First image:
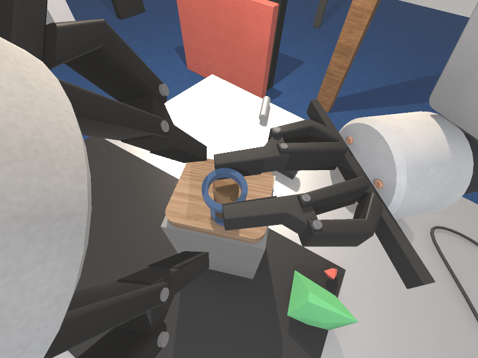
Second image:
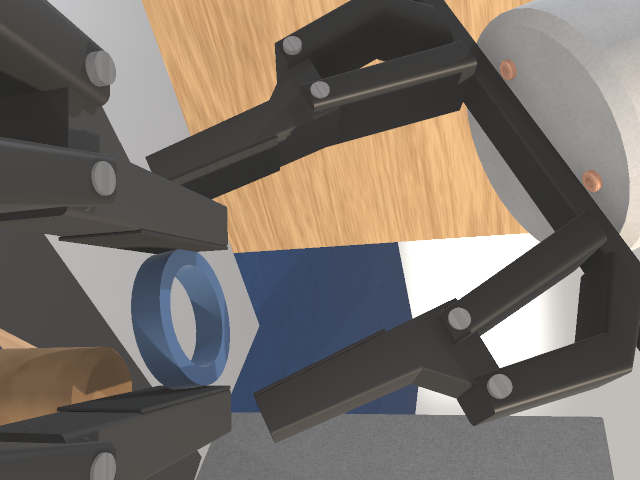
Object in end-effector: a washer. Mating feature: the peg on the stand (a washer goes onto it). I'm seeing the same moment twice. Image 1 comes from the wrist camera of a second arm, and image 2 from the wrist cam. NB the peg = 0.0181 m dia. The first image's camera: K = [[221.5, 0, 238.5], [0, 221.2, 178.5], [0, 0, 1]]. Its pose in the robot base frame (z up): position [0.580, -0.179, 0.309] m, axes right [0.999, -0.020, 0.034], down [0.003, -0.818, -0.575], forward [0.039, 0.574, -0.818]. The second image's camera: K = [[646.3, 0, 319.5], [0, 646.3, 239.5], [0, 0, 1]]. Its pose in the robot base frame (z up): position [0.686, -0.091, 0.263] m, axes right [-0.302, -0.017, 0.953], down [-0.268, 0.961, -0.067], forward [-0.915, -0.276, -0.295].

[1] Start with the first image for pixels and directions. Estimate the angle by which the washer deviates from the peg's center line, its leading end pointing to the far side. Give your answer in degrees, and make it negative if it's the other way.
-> +9
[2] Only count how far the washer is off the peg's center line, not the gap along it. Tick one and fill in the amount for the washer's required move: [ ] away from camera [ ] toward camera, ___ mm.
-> Away from camera, 13.7 mm
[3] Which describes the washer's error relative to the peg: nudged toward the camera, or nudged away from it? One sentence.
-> It's nudged toward the camera.
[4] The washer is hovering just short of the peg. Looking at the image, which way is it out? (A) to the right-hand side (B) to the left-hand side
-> B
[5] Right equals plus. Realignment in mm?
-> 0.9 mm
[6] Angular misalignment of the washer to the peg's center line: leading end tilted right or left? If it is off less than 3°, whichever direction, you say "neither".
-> neither
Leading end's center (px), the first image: (224, 192)
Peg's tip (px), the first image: (225, 183)
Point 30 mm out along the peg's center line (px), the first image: (225, 154)
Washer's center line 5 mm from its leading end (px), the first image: (224, 188)
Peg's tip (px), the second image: (110, 394)
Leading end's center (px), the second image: (170, 321)
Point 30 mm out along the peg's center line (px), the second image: (254, 394)
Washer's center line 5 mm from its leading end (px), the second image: (193, 316)
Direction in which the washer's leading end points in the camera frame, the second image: [-0.94, 0.22, 0.28]
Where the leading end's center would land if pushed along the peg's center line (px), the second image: (118, 322)
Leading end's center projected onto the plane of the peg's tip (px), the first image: (225, 201)
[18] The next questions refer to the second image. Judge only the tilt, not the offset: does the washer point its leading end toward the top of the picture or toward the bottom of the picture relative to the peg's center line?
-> Down
